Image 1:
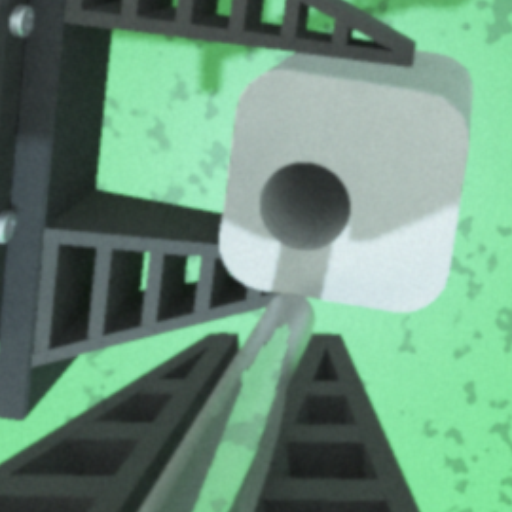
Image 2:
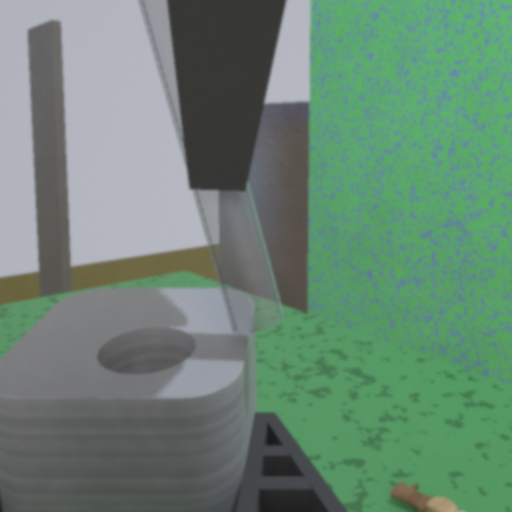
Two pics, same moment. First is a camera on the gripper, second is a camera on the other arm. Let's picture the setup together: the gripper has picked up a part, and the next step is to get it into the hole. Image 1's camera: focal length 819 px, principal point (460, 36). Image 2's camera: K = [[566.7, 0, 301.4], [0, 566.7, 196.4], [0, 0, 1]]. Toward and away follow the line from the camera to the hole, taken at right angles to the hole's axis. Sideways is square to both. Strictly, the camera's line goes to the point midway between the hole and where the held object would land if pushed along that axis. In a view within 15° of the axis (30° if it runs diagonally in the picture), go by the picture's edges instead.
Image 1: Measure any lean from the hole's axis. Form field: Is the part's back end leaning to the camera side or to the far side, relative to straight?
The back end leans 15° to the camera side.
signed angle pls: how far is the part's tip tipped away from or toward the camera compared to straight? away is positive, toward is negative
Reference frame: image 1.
+15°
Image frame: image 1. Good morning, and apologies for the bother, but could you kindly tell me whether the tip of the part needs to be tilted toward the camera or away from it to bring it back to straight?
Toward
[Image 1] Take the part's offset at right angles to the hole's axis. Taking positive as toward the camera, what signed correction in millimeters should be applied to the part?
+15.0 mm
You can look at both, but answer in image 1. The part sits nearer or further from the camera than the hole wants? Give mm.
Further, 15.0 mm.
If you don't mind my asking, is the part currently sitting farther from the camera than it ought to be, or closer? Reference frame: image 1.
farther
